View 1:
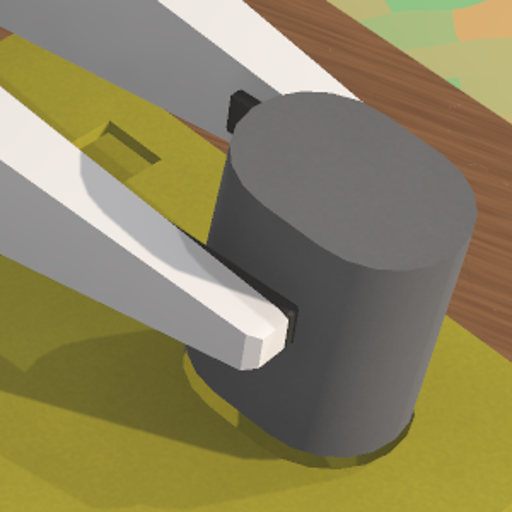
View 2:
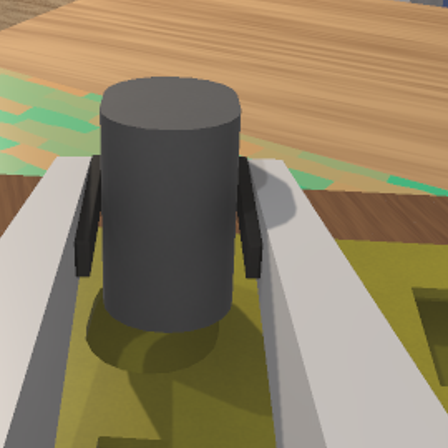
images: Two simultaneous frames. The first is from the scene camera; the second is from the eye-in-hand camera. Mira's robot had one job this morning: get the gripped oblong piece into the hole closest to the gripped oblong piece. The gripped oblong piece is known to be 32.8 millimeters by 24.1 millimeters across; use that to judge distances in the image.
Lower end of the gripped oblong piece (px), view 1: (299,366)
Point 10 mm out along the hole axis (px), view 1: (306,330)
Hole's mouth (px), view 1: (297,381)
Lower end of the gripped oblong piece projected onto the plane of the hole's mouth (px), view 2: (167,312)
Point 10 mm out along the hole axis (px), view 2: (154,273)
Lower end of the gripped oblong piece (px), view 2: (167,287)
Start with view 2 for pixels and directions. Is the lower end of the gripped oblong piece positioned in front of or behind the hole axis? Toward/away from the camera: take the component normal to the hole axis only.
Behind
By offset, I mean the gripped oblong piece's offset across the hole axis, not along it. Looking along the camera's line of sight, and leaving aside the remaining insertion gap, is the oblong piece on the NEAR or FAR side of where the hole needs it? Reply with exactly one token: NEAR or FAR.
FAR
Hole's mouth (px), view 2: (154,316)
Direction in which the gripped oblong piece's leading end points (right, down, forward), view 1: [-0.06, 0.67, 0.74]
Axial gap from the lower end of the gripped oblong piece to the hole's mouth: 5.9 mm
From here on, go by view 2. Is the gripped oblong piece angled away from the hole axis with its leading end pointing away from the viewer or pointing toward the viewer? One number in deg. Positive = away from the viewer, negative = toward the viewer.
-5
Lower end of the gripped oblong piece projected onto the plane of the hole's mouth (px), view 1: (294,396)
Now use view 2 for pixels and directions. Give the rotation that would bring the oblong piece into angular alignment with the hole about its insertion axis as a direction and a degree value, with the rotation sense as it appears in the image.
clockwise 5 deg
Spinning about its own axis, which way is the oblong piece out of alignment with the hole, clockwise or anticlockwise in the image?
It's out anticlockwise.
